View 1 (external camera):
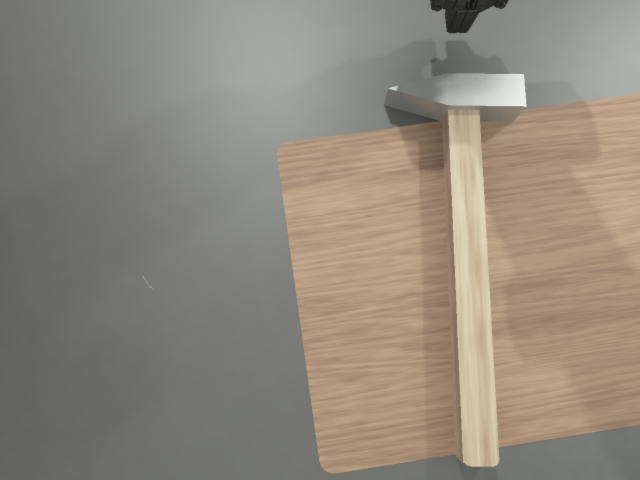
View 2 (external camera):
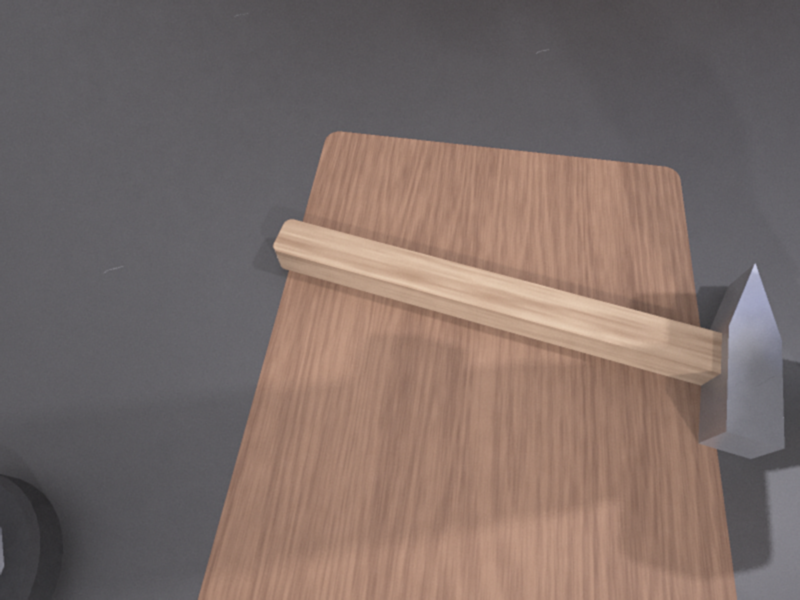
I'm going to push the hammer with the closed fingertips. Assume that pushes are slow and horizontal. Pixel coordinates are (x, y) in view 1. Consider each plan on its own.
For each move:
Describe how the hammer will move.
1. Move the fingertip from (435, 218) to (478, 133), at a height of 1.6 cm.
It slides, and turns counterclockwise by about 35° (seen from above).
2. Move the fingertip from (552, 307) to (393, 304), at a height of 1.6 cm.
It slides, and turns clockwise by about 25° (seen from above).
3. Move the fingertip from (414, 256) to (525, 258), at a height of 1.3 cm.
It slides, and turns counterclockwise by about 30° (seen from above).
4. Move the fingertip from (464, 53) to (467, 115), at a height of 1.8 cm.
It slides along with almost no turn.
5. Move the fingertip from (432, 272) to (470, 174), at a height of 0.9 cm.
It slides, and turns counterclockwise by about 25° (seen from above).
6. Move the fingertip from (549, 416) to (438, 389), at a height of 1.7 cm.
It slides, and turns clockwise by about 15° (seen from above).
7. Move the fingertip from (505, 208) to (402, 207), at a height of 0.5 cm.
It slides, and turns clockwise by about 45° (seen from above).
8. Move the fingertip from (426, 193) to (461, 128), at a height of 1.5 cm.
It slides, and turns counterclockwise by about 15° (seen from above).
